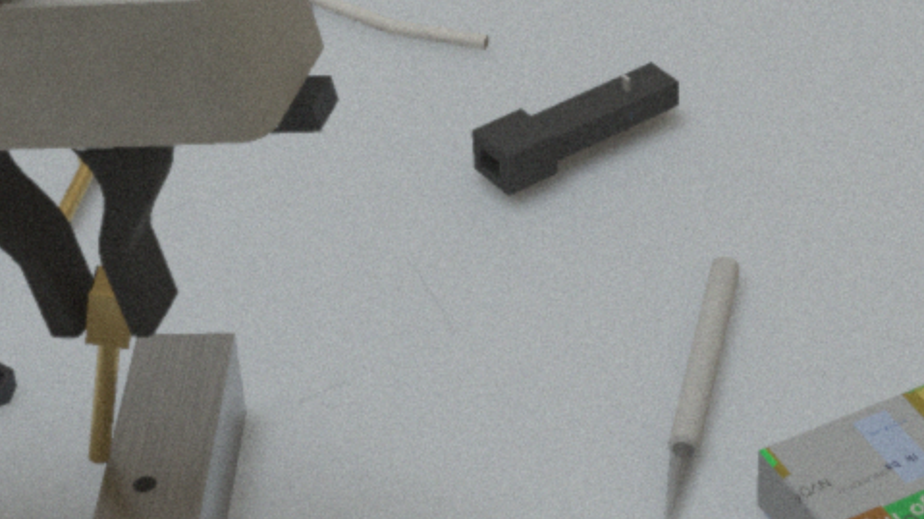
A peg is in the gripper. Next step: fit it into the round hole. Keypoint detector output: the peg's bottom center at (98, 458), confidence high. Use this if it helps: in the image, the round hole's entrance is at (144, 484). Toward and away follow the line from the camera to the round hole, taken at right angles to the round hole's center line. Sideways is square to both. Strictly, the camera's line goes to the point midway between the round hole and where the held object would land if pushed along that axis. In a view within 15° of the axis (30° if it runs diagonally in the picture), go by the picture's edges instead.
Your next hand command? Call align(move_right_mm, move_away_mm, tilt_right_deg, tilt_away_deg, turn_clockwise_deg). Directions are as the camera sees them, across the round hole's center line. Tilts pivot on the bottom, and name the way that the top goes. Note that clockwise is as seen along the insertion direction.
align(7.4, -9.4, -11, 6, 0)
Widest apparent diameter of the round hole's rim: 25 px
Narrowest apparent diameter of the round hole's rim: 16 px
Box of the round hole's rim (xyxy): [132, 475, 156, 492]
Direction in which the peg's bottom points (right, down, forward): [-0.26, 0.75, 0.61]
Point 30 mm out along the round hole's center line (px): (123, 367)
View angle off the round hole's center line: 47 degrees
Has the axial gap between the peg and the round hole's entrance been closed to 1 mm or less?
Yes
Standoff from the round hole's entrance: 0.5 mm
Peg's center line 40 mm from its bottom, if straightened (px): (68, 301)
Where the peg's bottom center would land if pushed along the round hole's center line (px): (99, 460)
